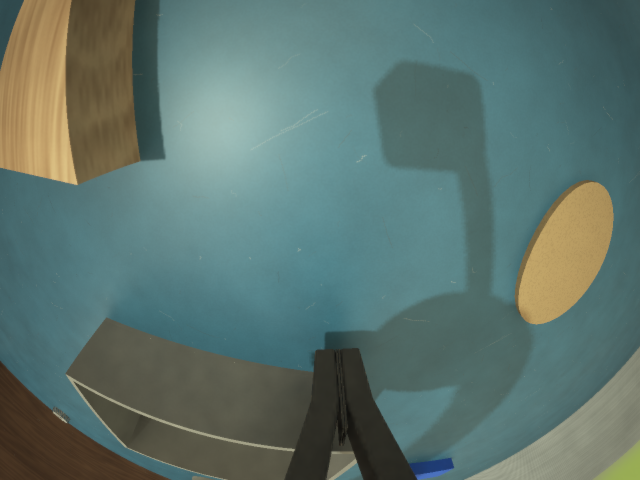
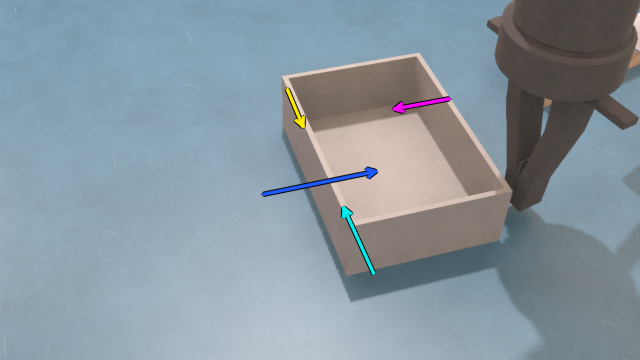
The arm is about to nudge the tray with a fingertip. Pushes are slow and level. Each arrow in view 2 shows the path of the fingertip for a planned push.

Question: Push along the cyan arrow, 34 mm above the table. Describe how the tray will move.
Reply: It slides, and turns clockwise by about 15° (seen from above).
